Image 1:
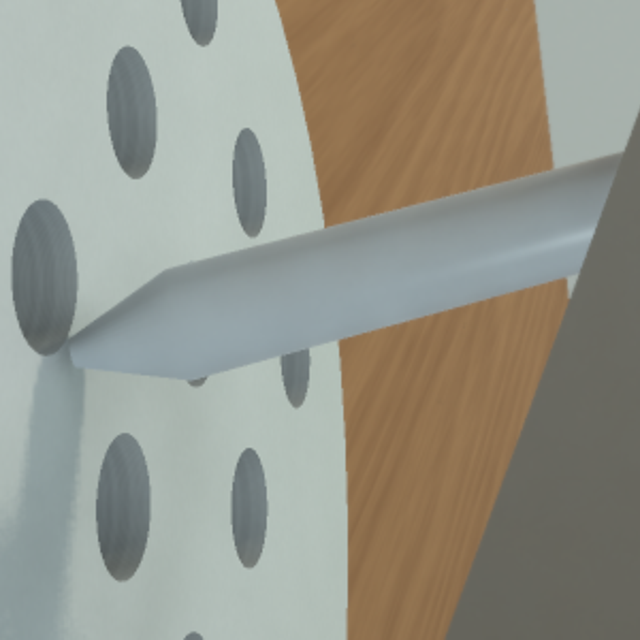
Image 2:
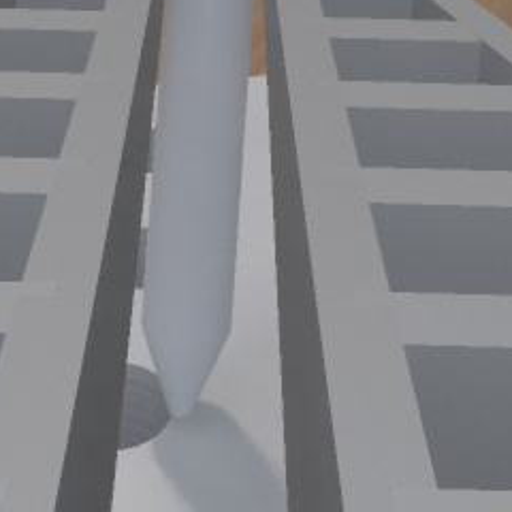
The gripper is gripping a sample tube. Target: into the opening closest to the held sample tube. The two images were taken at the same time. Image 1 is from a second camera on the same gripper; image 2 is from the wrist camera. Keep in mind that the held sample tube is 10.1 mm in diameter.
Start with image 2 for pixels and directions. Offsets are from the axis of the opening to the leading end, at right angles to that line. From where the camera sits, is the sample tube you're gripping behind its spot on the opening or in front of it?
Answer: In front
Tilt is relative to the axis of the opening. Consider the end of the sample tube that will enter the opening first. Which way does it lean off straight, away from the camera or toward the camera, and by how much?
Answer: Toward the camera, 19°
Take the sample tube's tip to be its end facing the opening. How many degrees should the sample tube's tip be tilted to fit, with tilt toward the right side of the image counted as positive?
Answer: 4°
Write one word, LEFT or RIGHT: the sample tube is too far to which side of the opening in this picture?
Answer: RIGHT
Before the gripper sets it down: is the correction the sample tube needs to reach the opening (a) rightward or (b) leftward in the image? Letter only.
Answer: b
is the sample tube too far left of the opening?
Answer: no
